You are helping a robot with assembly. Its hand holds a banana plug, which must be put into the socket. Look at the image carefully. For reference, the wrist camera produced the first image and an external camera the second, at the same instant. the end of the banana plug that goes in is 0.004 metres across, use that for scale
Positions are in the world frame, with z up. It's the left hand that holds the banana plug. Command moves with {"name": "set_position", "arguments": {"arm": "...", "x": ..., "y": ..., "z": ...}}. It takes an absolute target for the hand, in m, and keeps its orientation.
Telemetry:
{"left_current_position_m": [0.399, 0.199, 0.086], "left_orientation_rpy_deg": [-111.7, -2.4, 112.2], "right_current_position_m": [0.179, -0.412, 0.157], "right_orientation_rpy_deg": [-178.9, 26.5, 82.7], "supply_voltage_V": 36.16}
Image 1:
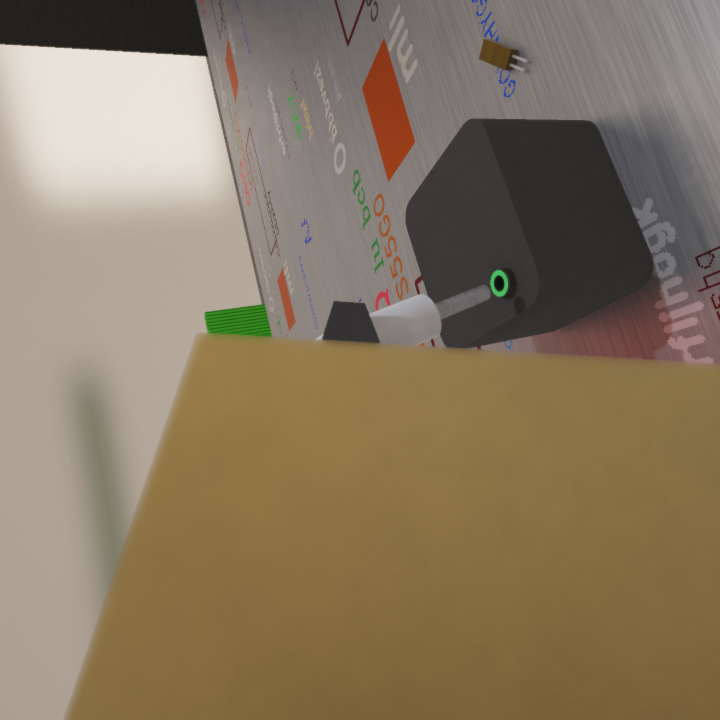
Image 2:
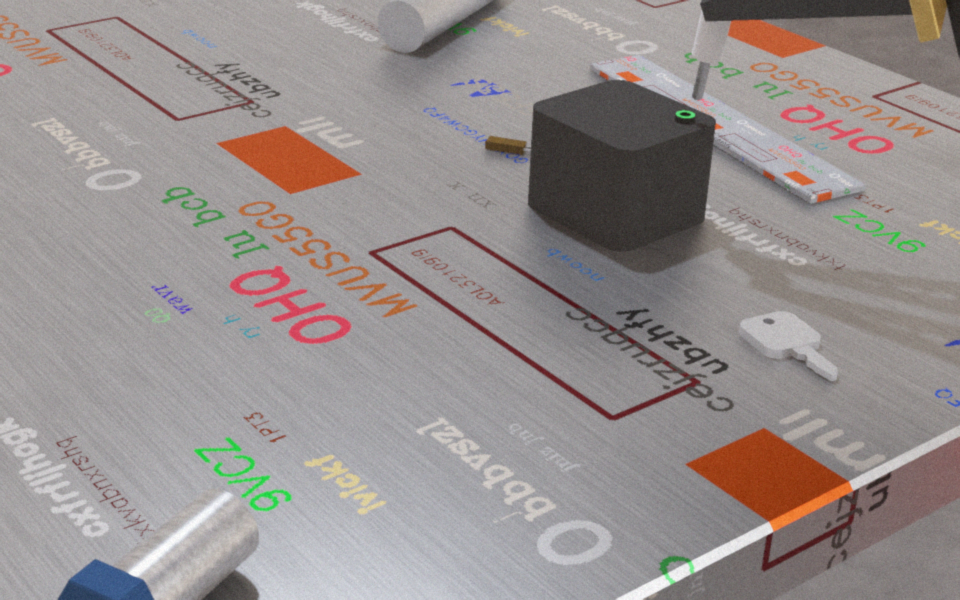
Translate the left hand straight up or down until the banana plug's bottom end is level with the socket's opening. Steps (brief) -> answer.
Now at [0.399, 0.199, 0.086]
Move by [0.000, 0.000, -0.007]
x: 0.399 + 0.000 = 0.399
y: 0.199 + 0.000 = 0.199
z: 0.086 - 0.007 = 0.079
=> {"name": "set_position", "arguments": {"arm": "left", "x": 0.399, "y": 0.199, "z": 0.079}}

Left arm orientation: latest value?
[-111.7, -2.4, 112.2]
